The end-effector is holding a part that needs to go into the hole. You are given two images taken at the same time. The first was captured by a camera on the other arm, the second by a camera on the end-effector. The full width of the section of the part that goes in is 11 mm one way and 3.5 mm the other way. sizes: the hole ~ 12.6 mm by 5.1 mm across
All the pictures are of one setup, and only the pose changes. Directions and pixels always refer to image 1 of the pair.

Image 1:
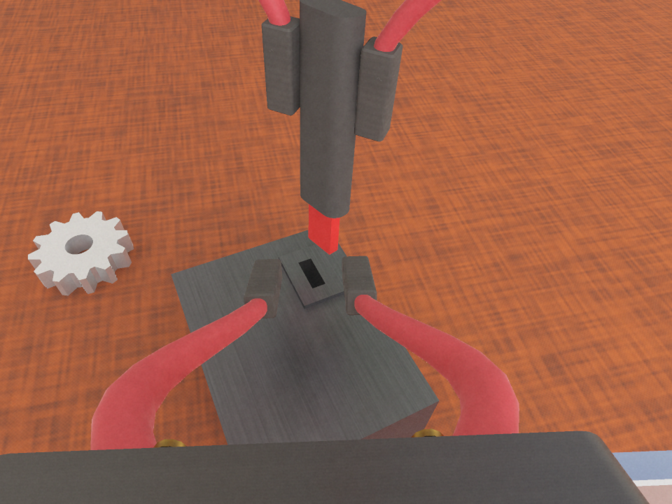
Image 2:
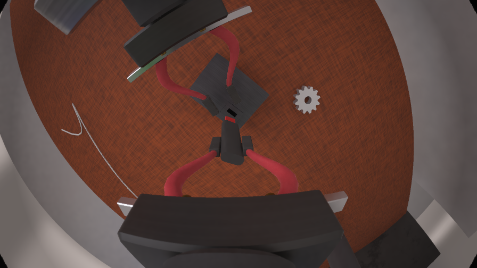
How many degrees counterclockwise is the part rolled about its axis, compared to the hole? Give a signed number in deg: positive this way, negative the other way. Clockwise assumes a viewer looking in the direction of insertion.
16
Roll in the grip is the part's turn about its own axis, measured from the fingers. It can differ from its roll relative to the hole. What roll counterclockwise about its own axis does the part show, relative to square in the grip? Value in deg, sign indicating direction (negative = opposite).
-25
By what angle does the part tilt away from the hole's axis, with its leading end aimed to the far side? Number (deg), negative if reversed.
-7
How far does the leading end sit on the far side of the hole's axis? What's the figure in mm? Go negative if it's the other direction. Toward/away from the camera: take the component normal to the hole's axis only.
2.1
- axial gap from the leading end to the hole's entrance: 13.5 mm

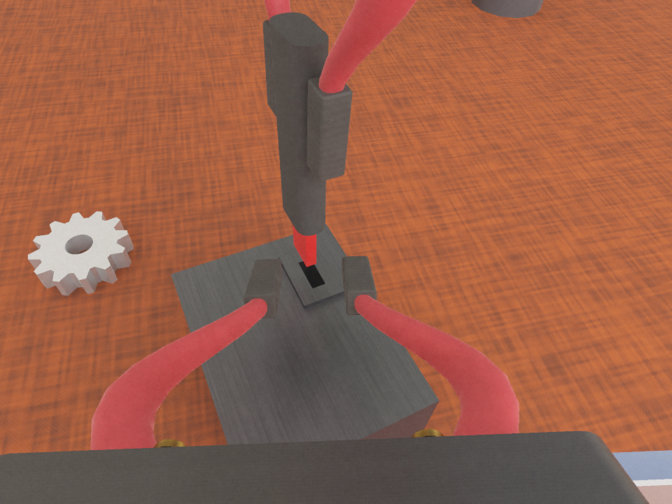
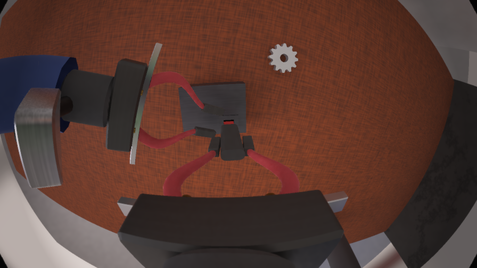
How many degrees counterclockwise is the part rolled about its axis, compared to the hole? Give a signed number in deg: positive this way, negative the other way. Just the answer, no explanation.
0
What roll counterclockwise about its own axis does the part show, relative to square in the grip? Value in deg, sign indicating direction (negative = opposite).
0
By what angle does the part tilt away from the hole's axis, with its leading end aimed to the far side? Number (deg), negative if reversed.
-2
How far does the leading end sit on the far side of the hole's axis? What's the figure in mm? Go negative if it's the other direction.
-1.2
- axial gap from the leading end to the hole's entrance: 11.8 mm

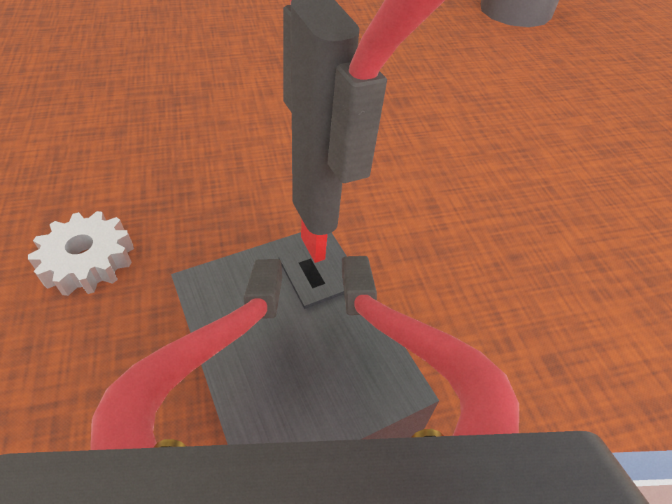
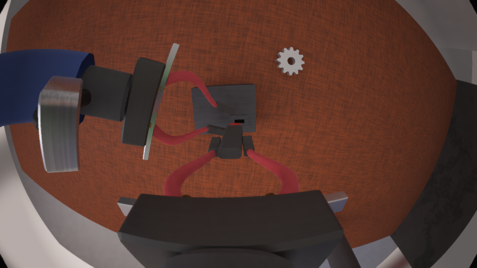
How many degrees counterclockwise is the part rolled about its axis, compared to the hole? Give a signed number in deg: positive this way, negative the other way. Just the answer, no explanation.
0
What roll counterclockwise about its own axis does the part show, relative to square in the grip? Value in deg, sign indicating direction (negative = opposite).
0
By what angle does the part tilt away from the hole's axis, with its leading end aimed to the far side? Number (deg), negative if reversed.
3
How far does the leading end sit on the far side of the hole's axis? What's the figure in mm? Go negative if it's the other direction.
-5.5
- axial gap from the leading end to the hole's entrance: 19.9 mm

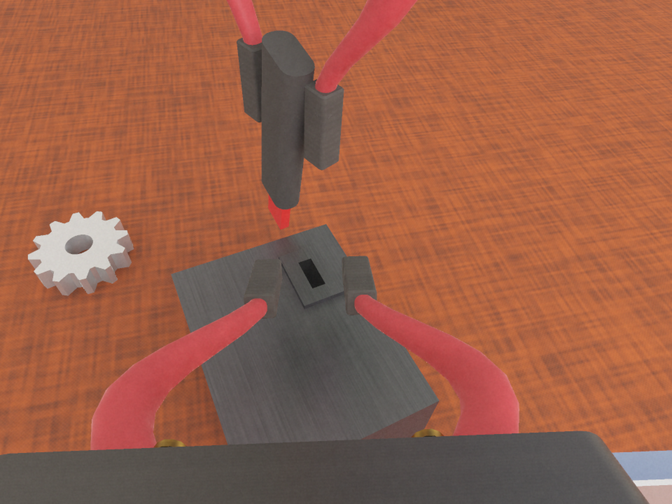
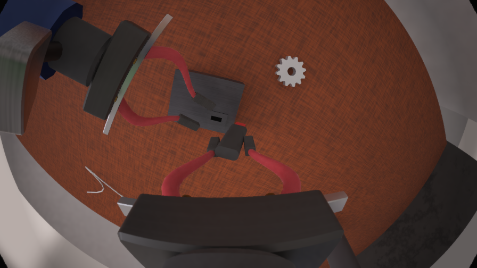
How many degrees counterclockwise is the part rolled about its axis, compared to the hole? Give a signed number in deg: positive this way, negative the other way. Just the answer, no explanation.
4
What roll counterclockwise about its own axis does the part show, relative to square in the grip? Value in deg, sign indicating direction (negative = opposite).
-13
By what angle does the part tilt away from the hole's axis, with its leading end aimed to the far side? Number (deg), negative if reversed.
10
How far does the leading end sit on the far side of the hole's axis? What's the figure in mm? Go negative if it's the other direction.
26.2
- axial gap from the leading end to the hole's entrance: 1.5 mm

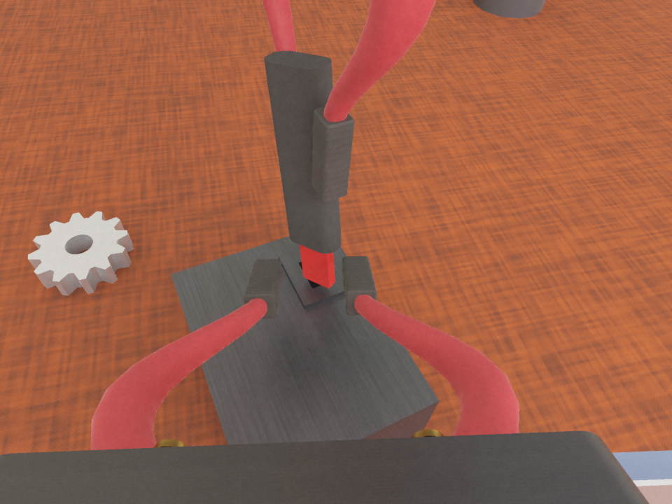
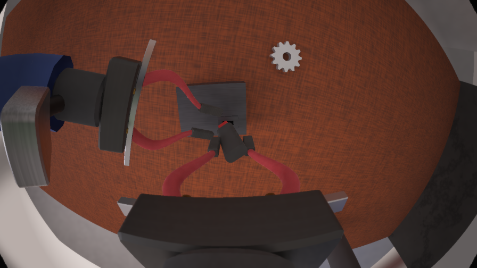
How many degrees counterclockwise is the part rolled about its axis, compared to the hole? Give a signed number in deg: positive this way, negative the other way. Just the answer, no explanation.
30
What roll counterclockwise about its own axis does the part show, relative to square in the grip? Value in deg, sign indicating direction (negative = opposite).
30
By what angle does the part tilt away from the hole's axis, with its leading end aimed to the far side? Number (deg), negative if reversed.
-10
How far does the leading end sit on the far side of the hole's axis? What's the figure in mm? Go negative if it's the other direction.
-5.2
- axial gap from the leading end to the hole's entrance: 2.8 mm
